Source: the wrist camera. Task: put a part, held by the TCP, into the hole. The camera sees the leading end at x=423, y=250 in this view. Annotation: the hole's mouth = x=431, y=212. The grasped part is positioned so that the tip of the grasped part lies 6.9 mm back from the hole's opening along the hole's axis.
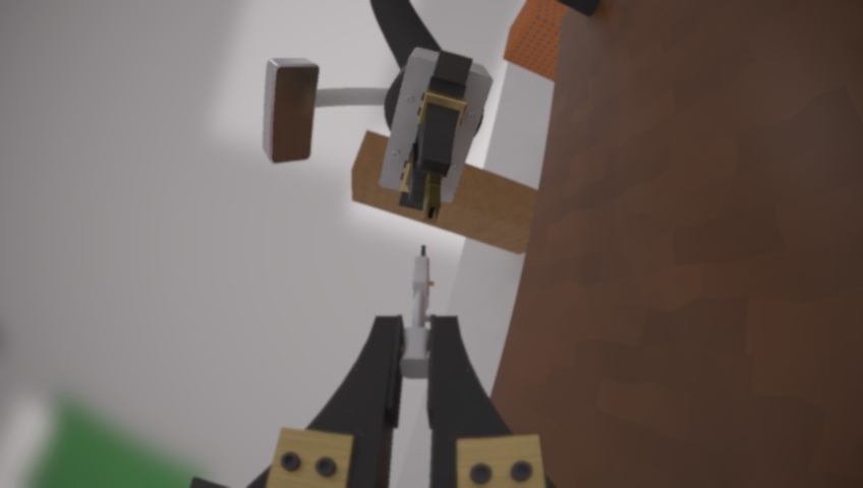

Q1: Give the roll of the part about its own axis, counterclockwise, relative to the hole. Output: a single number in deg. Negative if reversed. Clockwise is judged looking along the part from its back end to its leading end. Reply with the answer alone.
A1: 16
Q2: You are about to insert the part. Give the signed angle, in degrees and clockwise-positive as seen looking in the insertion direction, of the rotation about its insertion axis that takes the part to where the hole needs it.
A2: +16°
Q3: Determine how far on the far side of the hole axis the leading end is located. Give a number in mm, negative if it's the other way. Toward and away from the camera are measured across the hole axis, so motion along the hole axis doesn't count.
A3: 12.0
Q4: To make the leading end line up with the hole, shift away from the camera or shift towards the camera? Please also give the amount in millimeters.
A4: Towards, 12.0 mm
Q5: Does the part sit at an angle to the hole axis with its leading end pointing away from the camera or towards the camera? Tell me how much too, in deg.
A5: Towards, 1°
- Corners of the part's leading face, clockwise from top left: x=421, y=244, x=425, y=244, x=426, y=255, x=421, y=255
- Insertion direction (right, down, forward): [0.02, -0.60, 0.80]
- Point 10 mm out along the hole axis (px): x=430, y=228
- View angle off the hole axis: 32°
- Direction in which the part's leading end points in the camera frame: [0.03, -0.61, 0.79]
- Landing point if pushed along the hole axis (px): x=424, y=239
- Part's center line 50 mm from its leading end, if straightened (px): x=416, y=364
